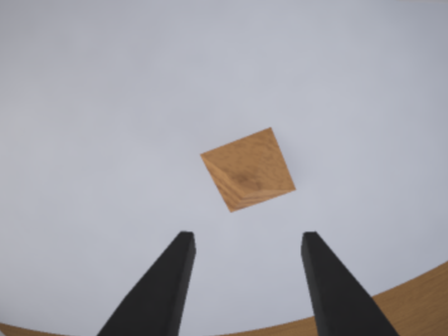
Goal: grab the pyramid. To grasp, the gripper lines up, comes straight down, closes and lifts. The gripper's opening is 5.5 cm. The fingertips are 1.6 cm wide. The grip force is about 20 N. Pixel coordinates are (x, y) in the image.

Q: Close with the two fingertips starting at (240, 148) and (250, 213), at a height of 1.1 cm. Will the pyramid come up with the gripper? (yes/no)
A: no
